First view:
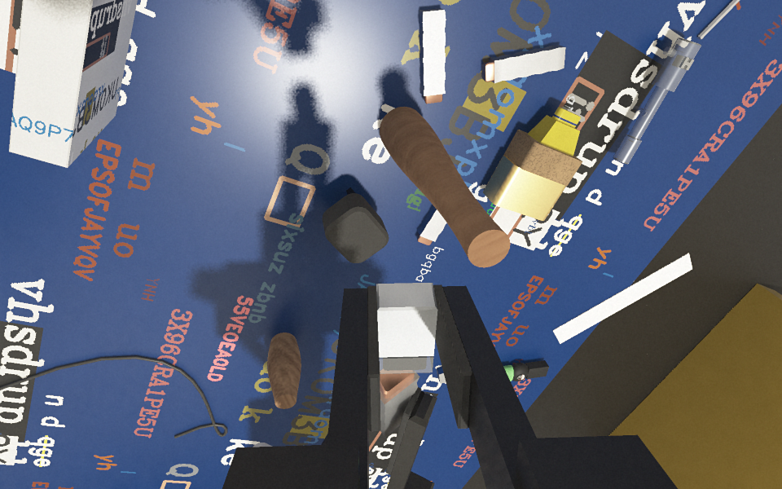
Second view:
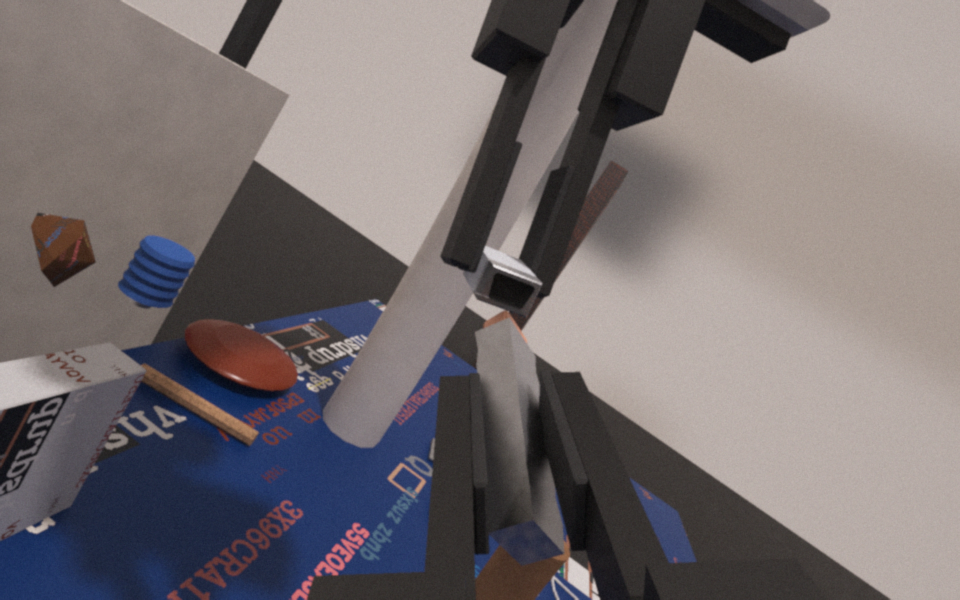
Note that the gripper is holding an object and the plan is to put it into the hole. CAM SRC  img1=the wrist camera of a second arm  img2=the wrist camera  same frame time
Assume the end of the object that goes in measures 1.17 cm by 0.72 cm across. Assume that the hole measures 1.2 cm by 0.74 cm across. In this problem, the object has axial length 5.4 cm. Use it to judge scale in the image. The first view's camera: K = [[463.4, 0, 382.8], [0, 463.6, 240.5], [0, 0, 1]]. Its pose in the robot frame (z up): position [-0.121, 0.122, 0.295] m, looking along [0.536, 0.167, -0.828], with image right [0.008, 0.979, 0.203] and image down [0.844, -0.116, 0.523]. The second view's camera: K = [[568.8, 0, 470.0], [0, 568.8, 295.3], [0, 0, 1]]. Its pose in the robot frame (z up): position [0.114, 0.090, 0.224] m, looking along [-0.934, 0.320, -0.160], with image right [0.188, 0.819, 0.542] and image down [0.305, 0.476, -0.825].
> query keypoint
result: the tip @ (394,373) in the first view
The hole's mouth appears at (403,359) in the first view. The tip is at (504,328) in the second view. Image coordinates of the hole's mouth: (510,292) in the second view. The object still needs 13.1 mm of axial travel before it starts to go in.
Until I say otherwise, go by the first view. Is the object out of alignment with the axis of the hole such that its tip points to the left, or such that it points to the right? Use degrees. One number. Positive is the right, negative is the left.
1

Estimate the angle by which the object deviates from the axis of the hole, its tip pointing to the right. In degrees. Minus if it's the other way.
1

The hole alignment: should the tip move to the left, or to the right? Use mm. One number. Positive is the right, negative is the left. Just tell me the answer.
3

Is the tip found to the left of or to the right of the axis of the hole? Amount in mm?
Left, 3 mm

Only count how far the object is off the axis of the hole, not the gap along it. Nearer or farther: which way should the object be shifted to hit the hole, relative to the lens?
Nearer

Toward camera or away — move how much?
6 mm toward the camera.

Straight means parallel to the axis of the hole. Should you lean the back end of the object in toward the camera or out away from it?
toward

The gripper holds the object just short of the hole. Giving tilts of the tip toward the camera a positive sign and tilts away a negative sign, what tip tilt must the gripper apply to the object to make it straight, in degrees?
-21°

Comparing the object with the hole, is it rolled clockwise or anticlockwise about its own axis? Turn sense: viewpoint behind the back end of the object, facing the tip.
Clockwise
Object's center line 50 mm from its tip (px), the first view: (391,416)
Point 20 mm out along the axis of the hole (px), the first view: (402,404)
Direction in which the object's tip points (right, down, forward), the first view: [0.00, -0.57, -0.82]
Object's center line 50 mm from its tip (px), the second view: (524,522)
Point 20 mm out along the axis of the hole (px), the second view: (530,320)
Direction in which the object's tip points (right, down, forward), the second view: [-0.03, -0.63, 0.78]
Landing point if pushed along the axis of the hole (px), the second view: (492,309)
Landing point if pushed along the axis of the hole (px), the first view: (394,343)
